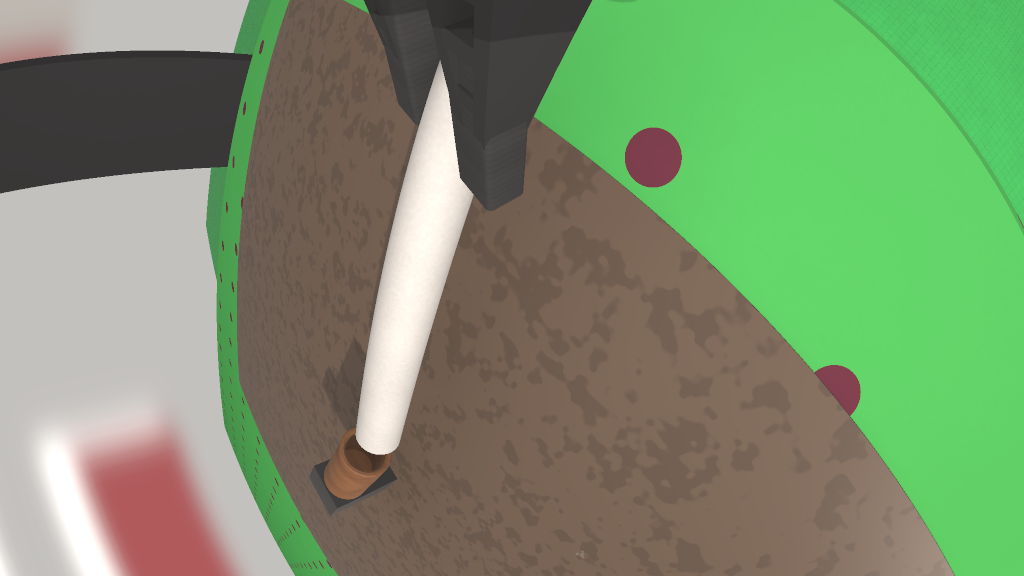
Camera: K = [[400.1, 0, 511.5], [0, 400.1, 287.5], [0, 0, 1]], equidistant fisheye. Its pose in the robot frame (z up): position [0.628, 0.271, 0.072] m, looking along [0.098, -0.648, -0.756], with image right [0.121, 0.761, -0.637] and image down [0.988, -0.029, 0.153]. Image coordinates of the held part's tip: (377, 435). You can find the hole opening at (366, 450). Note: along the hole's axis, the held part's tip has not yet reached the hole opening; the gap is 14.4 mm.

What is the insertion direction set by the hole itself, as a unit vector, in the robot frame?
[0.62, -0.79, 0.00]

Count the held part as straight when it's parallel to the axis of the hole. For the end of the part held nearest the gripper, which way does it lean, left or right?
left

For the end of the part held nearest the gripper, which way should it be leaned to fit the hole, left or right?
right

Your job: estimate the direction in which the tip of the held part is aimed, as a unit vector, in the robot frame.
[0.81, -0.58, -0.01]

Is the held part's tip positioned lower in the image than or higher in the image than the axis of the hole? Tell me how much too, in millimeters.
0 mm

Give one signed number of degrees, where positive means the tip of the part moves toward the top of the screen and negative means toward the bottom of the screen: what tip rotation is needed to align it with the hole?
11.6

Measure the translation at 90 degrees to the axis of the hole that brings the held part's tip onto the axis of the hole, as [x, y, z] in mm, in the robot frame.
[0.0, 0.0, 0.1]

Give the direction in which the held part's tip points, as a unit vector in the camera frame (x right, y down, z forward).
[-0.34, 0.82, 0.47]

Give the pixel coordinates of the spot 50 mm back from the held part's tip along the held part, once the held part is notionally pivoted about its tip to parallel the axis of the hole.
(443, 351)

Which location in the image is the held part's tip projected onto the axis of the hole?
(377, 436)

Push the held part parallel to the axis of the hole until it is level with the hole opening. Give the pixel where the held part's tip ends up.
(366, 450)
